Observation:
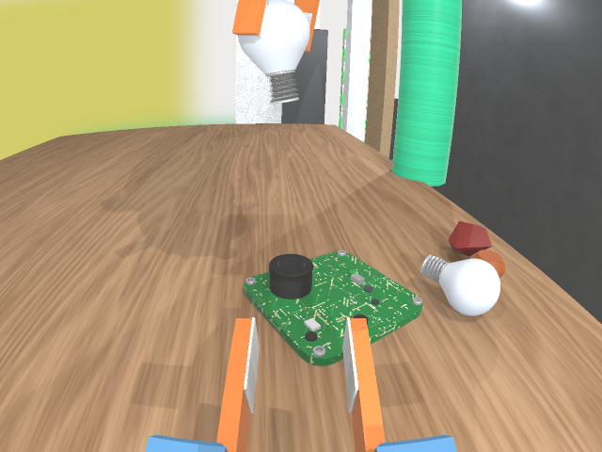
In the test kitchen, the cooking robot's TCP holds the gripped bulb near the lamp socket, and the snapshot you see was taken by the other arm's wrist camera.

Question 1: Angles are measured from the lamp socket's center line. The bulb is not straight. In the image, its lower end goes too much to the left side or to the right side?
right
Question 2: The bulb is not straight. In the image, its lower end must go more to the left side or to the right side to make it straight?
left
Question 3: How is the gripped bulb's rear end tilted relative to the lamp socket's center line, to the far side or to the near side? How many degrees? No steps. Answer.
near side, 1°
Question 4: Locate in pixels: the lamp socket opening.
[291, 263]
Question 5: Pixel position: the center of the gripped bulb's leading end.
[284, 101]
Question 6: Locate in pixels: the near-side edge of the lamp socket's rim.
[291, 271]
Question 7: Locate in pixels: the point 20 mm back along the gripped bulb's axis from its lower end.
[278, 59]
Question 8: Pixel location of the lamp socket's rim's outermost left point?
[277, 263]
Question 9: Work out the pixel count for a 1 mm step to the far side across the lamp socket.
0.9
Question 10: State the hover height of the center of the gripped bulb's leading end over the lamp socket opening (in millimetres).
84 mm
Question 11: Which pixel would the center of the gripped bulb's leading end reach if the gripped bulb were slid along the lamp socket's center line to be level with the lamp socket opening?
[282, 264]
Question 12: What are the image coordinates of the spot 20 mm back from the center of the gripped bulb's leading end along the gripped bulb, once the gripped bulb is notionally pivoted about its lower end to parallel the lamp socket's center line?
[285, 58]
